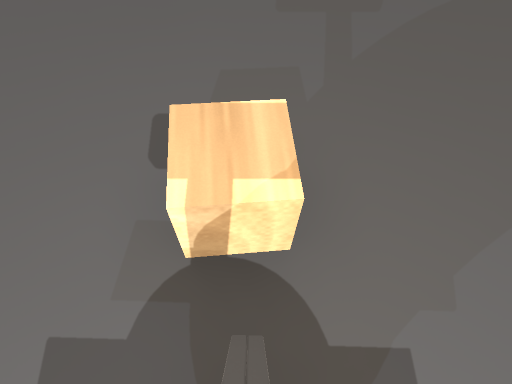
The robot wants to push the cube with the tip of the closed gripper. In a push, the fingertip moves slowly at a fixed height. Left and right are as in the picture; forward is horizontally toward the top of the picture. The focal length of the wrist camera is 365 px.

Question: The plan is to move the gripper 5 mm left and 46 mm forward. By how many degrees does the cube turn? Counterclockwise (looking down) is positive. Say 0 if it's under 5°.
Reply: 0

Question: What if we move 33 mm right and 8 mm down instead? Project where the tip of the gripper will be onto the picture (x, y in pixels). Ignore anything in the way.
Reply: (339, 355)

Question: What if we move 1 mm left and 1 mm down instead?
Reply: (243, 352)
